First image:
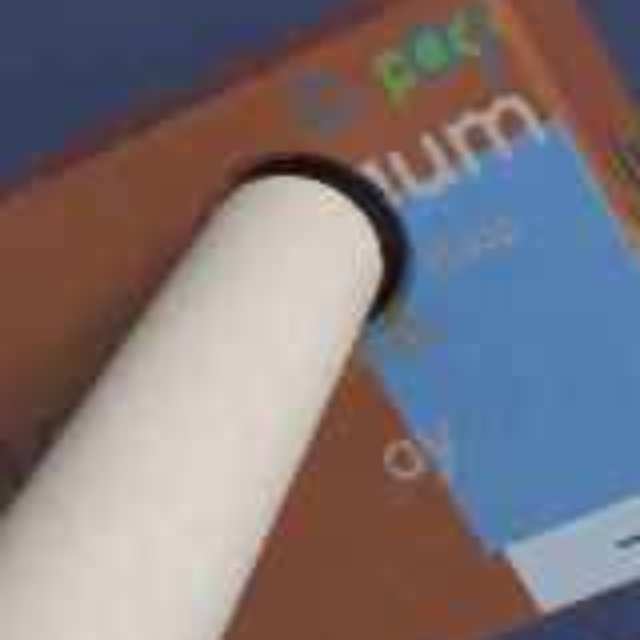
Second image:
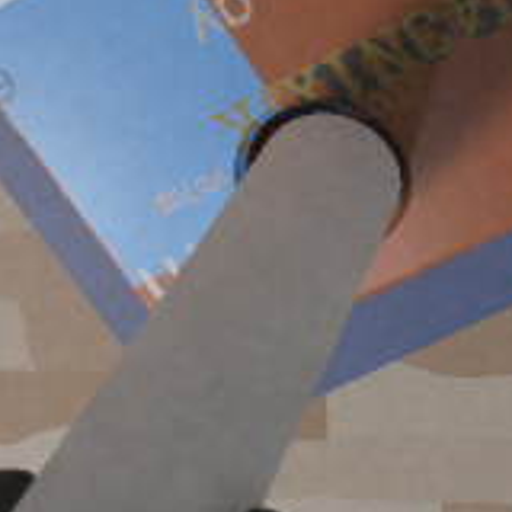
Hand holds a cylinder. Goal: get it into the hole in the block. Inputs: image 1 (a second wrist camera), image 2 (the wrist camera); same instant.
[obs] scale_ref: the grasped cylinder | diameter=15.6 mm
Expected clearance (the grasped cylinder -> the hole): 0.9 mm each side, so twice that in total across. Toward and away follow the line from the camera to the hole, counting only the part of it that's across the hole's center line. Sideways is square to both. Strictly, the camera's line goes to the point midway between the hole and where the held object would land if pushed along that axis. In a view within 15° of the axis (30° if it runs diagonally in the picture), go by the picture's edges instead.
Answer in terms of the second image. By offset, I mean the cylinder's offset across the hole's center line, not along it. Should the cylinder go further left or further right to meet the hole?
left
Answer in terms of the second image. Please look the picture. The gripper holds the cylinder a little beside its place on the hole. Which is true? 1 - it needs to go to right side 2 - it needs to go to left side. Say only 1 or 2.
2
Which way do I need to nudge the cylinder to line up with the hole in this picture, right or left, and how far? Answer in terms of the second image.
Left, 0.7 mm
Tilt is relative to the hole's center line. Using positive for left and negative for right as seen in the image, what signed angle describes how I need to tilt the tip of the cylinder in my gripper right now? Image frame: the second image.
2.8°
